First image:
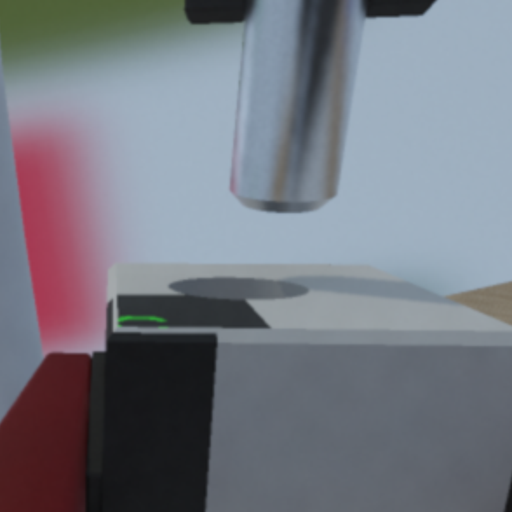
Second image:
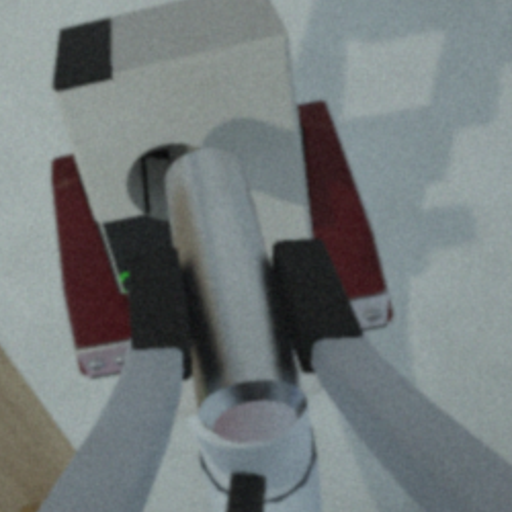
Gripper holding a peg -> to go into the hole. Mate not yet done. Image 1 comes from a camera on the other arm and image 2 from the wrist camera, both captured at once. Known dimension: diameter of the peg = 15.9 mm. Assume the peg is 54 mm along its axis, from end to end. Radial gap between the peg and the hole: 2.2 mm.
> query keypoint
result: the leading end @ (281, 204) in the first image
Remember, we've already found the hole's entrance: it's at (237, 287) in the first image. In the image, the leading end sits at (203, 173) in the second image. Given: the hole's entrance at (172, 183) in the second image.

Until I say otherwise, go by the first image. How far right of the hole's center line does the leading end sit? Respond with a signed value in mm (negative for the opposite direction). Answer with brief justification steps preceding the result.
Leading end at (281, 204), hole at (237, 287)
Gap along the axis ≈ 11.2 mm
Pushed straight in, it lands at (274, 279)
Its miss has a component of 35.7 px right
Scale that way ≈ 6.74 px/mm
Offset = 35.7 / 6.74 = 5.3 mm
Answer: 5.3

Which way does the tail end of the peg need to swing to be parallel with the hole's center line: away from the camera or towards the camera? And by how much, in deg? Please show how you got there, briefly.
If it were straight, the peg would be seen about 87° from end-on
It's seen about 78° from end-on
Its tail end leans 87 - 78 = 9° towards the camera, so its leading end points away from the camera
Answer: Away, 9°

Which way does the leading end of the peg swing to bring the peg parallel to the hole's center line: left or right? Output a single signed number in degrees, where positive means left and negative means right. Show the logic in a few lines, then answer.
Leading end at (281, 204)
20 mm back along its center line: (299, 56)
If it were straight, that would be at (294, 57)
The difference has a component of 3.9 px right
At about 7.37 px/mm, that's 3.9 / 7.37 = 0.5 mm
Its tail end leans asin(0.5 / 20) = 1° that way, so its leading end points left
Answer: -1

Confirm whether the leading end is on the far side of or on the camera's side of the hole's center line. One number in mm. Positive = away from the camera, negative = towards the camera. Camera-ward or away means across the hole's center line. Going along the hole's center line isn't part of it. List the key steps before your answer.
The first image: leading end at (281, 204), hole at (237, 287)
The second image: leading end at (203, 173), hole at (172, 183)
Let g be the gap along the axis, d the offset away from the first image's camera, and s the offset to the right in the first image
s ≈ 5.3 mm
In the first image it looks 12.5 mm out along the axis: 0.99 g + 0.16 d = 12.5
In the second image it looks -1.1 mm out along the axis: 0.57 g - 0.82 d + 0.09 s = -1.1
Solving: g = 11.1 mm, d = 9.6 mm
Answer: 9.6
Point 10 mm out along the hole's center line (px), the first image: (242, 216)
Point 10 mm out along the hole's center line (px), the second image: (176, 210)
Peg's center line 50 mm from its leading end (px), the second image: (250, 400)
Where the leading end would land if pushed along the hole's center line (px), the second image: (197, 143)
